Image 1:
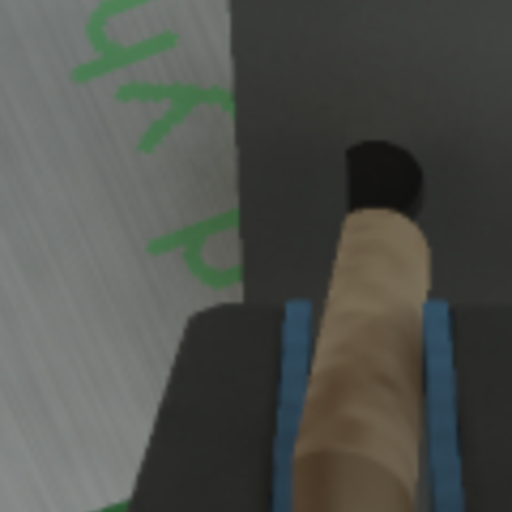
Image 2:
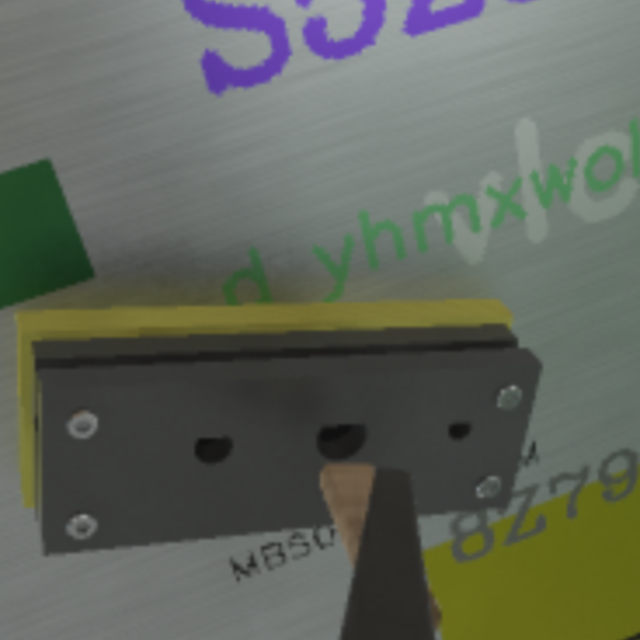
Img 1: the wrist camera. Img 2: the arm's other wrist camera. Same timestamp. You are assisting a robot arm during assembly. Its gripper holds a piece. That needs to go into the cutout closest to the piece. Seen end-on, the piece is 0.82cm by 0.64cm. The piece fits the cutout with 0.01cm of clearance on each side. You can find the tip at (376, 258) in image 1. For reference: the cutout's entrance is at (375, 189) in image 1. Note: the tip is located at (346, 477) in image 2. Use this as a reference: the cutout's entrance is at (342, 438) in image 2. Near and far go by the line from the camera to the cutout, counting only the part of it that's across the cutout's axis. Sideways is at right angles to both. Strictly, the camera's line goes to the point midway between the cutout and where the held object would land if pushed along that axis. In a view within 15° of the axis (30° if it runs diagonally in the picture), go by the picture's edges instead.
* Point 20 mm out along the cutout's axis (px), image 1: (376, 257)
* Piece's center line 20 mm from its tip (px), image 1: (357, 382)
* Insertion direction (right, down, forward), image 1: [0.00, -0.20, 0.98]
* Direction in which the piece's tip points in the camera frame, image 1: [0.06, -0.31, 0.95]
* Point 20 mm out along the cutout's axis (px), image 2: (385, 512)
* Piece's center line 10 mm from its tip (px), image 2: (362, 513)
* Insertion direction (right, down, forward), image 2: [-0.35, -0.50, 0.79]
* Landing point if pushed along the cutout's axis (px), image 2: (325, 438)
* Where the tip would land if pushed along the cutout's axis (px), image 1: (375, 221)
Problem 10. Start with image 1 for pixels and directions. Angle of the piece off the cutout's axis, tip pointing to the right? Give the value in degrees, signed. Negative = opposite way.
4
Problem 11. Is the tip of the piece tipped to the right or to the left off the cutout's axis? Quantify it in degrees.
4 deg right
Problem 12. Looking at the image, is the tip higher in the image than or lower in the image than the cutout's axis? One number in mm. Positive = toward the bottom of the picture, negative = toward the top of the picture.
3
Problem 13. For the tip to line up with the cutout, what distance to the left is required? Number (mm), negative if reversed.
0
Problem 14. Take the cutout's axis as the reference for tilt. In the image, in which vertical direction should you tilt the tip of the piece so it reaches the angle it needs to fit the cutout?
Down
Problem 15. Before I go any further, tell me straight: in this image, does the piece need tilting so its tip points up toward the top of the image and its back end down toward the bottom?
No
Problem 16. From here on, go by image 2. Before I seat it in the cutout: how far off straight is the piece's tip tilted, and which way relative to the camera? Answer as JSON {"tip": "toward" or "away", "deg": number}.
{"tip": "away", "deg": 7}
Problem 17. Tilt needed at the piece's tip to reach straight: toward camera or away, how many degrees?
Toward, 7°
